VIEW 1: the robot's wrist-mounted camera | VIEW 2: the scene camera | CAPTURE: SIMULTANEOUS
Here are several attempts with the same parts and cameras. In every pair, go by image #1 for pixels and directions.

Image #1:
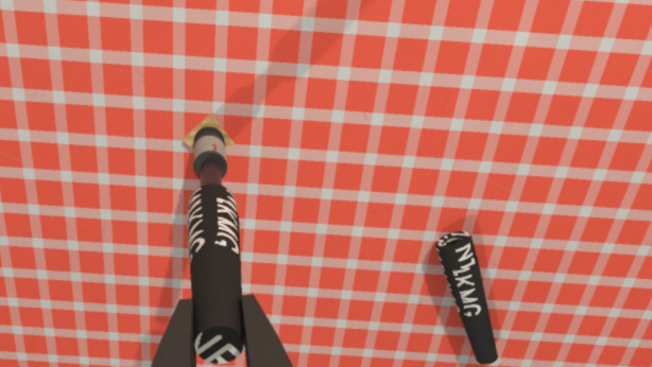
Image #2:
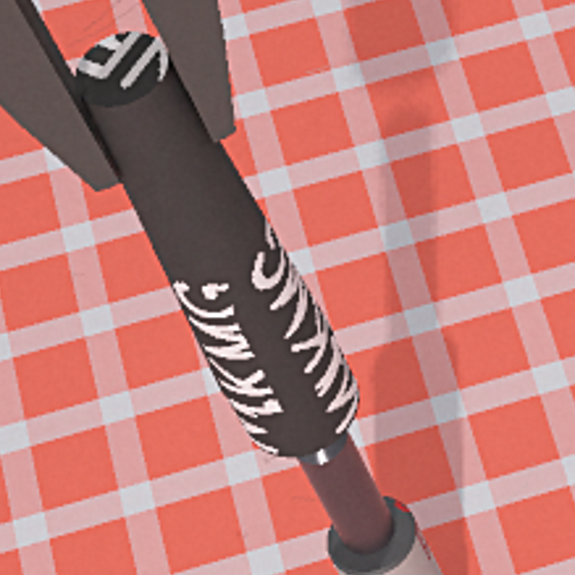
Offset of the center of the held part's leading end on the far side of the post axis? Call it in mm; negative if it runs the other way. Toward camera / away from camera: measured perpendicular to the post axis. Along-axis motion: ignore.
0.0
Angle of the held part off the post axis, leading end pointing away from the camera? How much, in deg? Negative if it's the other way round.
0
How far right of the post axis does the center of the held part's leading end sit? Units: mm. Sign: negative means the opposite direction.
0.0
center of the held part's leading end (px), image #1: [212, 206]
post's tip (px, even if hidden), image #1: [211, 197]
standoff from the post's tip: 7.5 mm

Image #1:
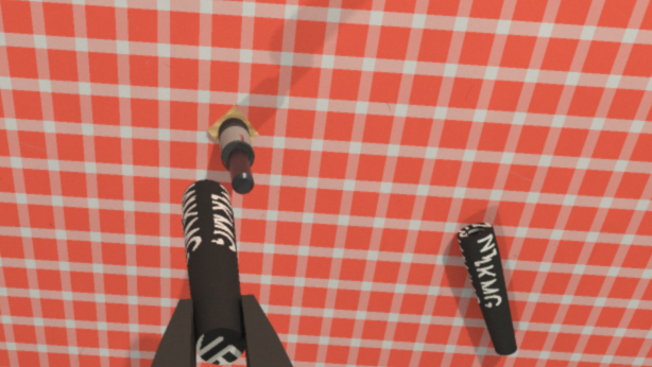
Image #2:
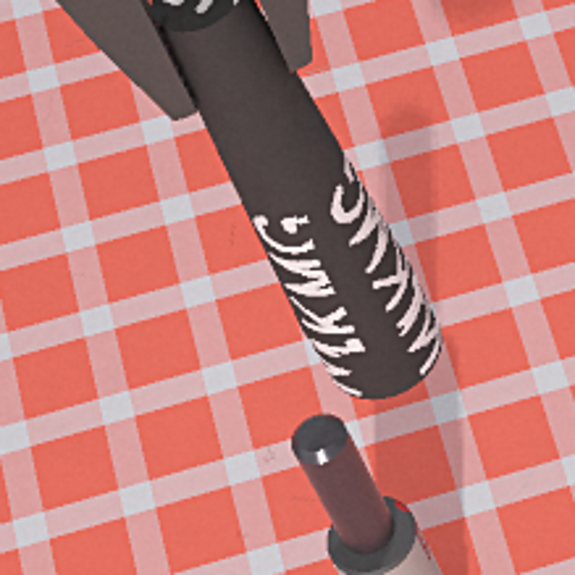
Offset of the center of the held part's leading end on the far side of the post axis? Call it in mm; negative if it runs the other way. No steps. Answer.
+0.2
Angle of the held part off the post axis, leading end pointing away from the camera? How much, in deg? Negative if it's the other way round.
-2
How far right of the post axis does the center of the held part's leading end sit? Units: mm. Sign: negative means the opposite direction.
-13.4
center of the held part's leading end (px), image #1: [206, 201]
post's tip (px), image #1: [243, 185]
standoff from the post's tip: 10.7 mm

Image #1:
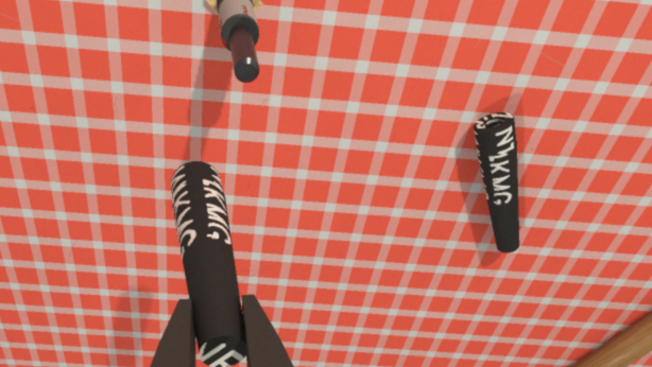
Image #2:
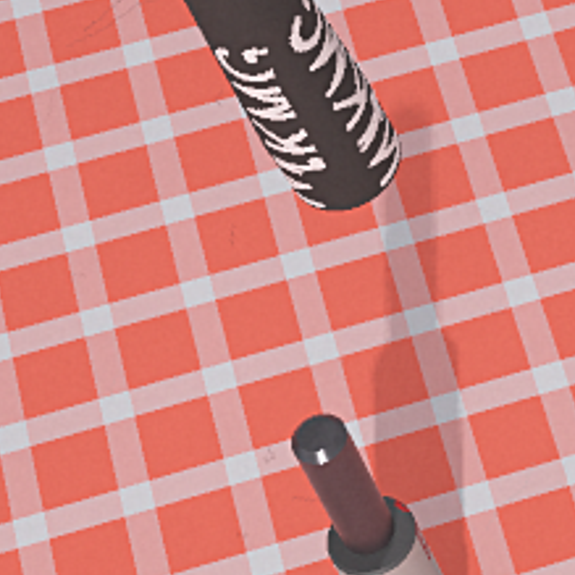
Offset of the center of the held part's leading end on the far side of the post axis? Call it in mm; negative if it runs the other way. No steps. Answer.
+26.6
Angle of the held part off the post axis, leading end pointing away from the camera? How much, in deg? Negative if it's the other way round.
+5
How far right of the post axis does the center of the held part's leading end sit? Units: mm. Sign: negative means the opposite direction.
-19.8
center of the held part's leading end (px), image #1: [195, 183]
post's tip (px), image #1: [247, 72]
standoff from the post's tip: 19.0 mm

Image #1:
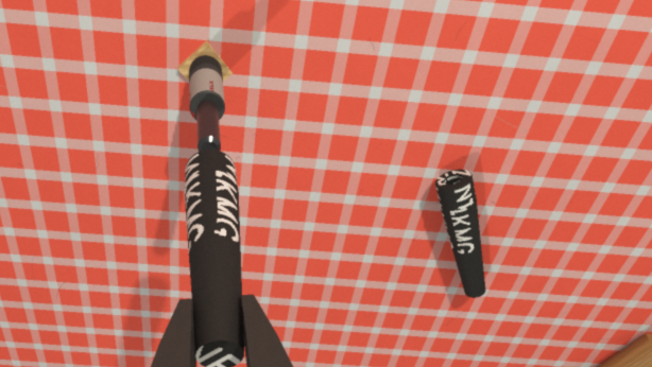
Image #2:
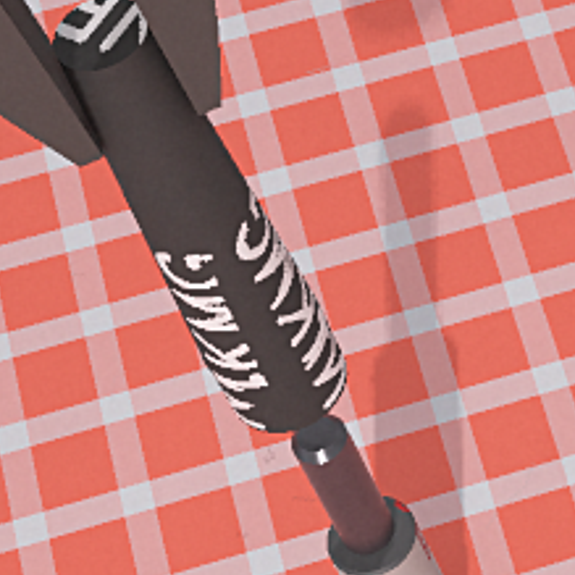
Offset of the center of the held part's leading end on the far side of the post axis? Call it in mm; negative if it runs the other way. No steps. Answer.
0.0
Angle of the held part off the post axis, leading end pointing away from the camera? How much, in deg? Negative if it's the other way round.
0
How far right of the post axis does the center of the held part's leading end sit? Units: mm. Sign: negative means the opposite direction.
0.0
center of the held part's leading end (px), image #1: [210, 171]
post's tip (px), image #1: [209, 148]
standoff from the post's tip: 13.9 mm

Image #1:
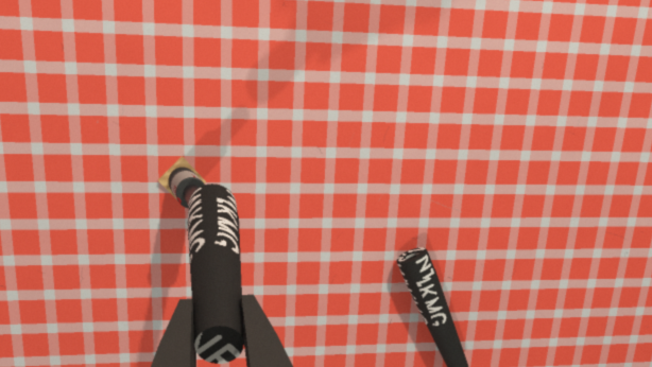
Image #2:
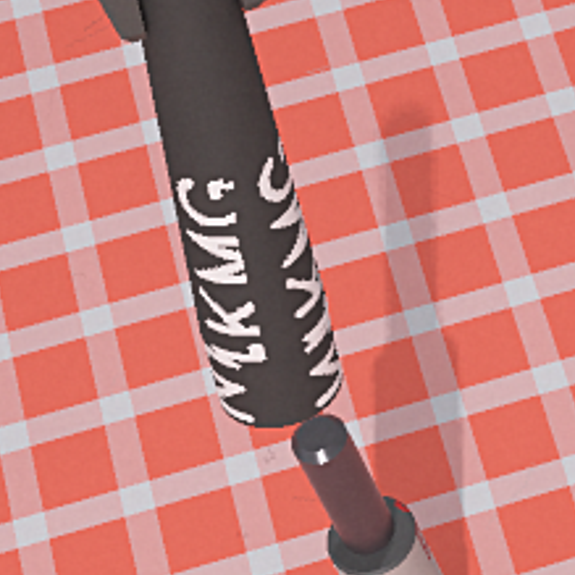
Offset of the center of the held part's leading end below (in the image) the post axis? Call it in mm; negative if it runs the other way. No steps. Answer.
-4.1
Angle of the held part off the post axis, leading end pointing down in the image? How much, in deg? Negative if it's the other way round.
-13
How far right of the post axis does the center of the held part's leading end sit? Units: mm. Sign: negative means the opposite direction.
+0.5
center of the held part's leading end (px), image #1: [212, 206]
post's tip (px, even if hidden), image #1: [202, 206]
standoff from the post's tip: 19.2 mm

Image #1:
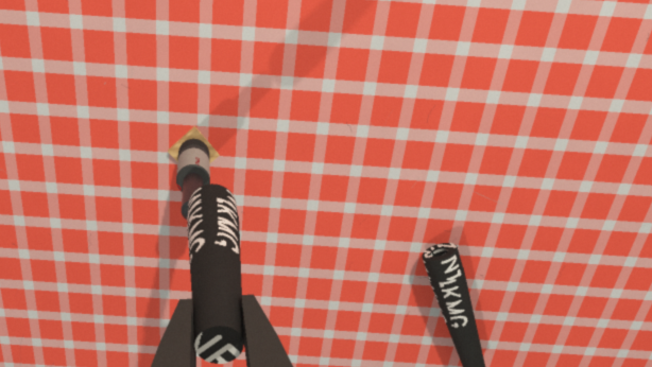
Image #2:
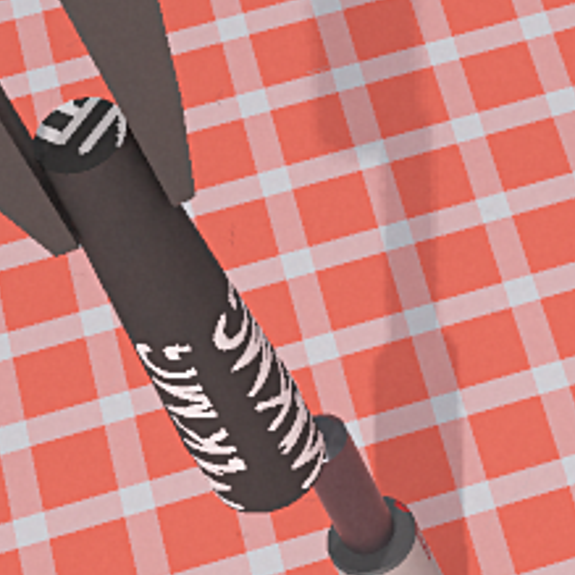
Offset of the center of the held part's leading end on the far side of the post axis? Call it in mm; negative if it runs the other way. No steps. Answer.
-4.4
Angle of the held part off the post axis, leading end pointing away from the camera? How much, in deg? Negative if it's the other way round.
0
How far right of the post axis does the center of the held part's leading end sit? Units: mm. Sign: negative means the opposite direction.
+6.9
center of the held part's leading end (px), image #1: [212, 206]
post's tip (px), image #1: [192, 212]
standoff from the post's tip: 4.4 mm
